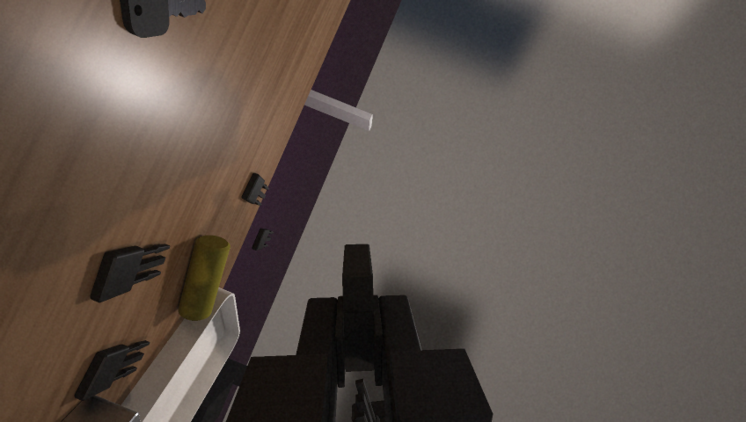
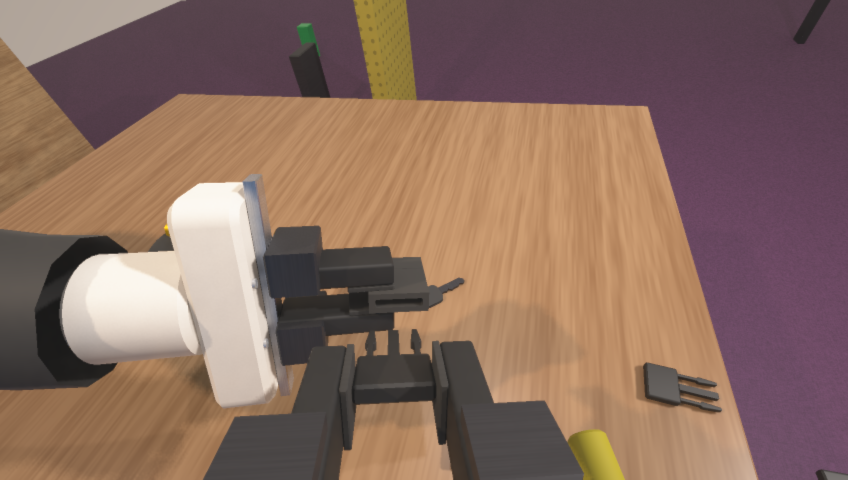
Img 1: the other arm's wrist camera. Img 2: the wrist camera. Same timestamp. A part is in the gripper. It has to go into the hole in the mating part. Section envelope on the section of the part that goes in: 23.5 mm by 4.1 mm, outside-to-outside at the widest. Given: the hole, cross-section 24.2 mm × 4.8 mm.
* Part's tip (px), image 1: (359, 396)
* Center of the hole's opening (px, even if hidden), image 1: (359, 345)
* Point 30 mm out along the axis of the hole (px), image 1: (360, 399)
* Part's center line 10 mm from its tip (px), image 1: (364, 414)
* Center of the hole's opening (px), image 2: (399, 302)
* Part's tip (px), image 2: (393, 333)
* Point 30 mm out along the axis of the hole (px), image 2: (402, 340)
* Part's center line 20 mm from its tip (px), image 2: (393, 355)
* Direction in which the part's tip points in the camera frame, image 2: [-0.08, -0.19, 0.98]
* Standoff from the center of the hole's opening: 24.4 mm
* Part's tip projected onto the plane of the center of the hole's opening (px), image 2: (391, 303)
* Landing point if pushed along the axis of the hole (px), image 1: (358, 351)

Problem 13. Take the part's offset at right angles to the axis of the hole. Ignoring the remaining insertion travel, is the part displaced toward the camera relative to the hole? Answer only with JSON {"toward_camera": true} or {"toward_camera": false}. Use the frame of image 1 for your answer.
{"toward_camera": true}

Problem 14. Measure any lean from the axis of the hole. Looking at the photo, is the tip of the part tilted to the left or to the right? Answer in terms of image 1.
To the left.

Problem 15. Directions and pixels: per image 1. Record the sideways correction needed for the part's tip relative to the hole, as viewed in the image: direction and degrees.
Right, 13°

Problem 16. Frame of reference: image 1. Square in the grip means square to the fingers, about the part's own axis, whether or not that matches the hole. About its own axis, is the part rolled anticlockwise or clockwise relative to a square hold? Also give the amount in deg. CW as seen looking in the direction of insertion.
0 degrees

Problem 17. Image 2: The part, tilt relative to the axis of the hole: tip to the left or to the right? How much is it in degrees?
1 degree right

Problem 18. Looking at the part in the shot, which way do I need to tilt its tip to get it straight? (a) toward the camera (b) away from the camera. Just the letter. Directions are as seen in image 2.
a
